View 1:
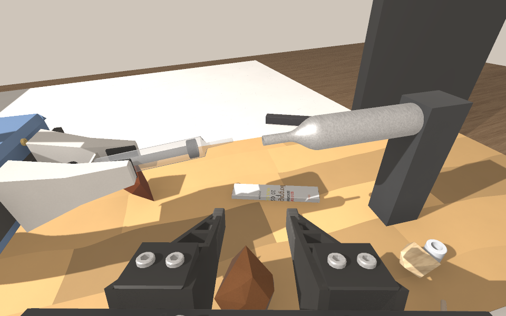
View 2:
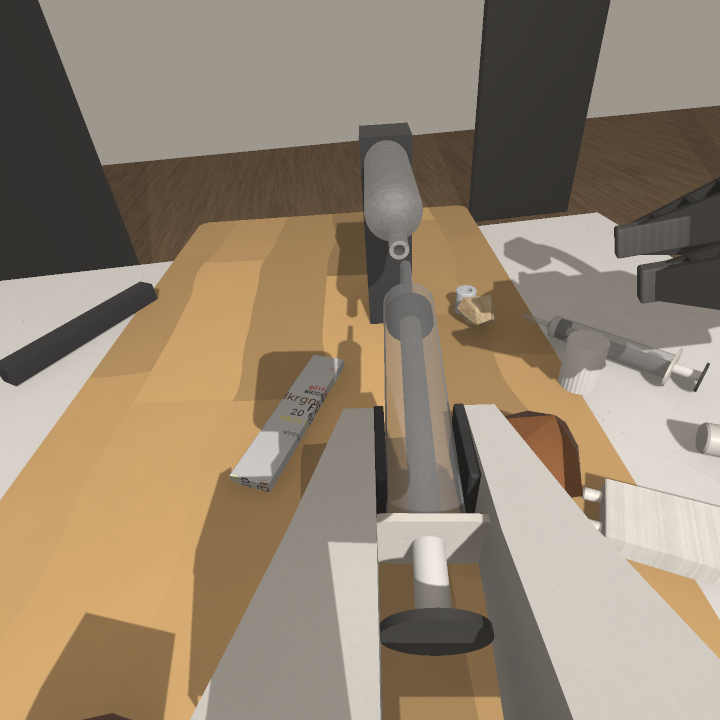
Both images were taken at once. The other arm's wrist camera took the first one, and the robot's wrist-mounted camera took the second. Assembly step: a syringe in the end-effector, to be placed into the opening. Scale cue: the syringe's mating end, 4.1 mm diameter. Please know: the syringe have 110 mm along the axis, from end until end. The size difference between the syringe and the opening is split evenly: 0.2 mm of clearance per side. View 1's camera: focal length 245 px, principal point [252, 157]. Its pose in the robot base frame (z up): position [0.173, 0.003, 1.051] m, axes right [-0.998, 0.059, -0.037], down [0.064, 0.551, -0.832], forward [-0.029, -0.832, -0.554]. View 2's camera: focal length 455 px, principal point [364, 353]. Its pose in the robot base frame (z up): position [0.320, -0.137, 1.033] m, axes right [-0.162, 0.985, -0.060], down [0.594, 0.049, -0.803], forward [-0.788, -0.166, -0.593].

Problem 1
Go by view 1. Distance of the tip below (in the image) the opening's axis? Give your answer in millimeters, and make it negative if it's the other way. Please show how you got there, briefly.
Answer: Tip at [232, 139], opening at [263, 140]
Gap along the axis ≈ 22.4 mm
Pushed straight in, it lands at [263, 135]
Its miss has a component of 5.1 px up in the image
Scale that way ≈ 1.36 px/mm
Offset = 5.1 / 1.36 = 3.7 mm
Answer: -3.7
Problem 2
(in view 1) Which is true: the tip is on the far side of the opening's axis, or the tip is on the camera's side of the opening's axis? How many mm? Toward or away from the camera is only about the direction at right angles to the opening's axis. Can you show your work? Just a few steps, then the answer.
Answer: View 1: tip at [232, 139], opening at [263, 140]
View 2: tip at [405, 264], opening at [399, 250]
Let g be the gap along the axis, d the offset away from view 1's camera, and s the offset downward in view 1
s ≈ -3.7 mm
In view 1 it looks 21.2 mm out along the axis: 0.98 g + 0.22 d = 21.2
In view 2 it looks 1.2 mm across the axis (right is positive): -0.92 d + 0.39 s = 1.2
Solving: g = 22.3 mm, d = -2.9 mm
Answer: camera's side, 2.9 mm
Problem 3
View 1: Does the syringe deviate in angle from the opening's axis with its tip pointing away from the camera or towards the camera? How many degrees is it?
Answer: towards, 4°
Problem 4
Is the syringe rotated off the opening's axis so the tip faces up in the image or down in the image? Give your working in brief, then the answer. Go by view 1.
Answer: Tip at [232, 139]
50 mm back along its center line: [162, 155]
If it were straight, that would be at [160, 150]
The difference has a component of 5.3 px down in the image
At about 1.46 px/mm, that's 5.3 / 1.46 = 3.6 mm
Its back end leans asin(3.6 / 50) = 4° that way, so its tip points up in the image
Answer: up
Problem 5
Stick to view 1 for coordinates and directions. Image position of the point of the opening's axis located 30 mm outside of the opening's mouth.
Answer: [222, 146]
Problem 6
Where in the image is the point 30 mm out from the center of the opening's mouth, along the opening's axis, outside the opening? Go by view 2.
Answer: [405, 288]
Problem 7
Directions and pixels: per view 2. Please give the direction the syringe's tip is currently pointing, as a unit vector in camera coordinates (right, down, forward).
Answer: [0.02, -0.67, 0.74]
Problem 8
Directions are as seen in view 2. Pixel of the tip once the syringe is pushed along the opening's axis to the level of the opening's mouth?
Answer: [400, 238]
